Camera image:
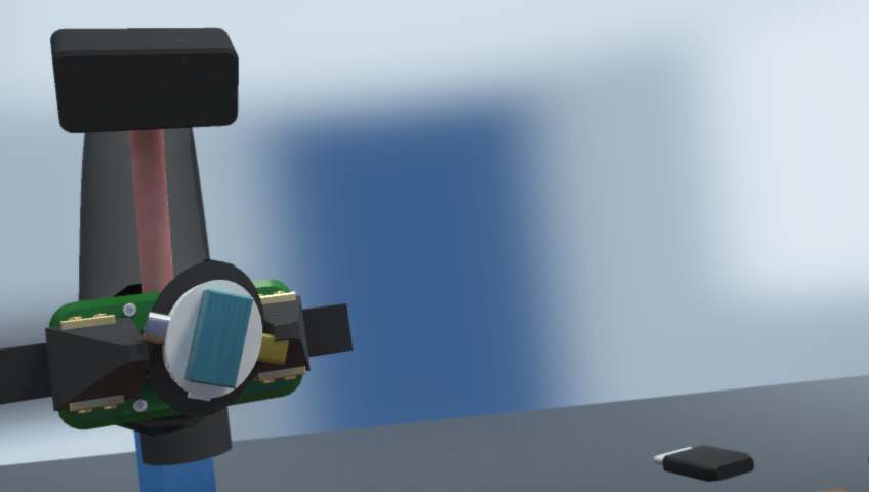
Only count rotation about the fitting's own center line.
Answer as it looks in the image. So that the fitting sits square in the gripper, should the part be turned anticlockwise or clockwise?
anticlockwise
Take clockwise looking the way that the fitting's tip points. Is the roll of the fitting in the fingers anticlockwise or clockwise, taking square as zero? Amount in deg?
anticlockwise, 18 deg
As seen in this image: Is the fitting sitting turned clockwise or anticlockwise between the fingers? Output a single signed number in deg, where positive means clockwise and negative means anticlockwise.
18
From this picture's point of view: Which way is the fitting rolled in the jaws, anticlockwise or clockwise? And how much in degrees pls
clockwise, 18 deg
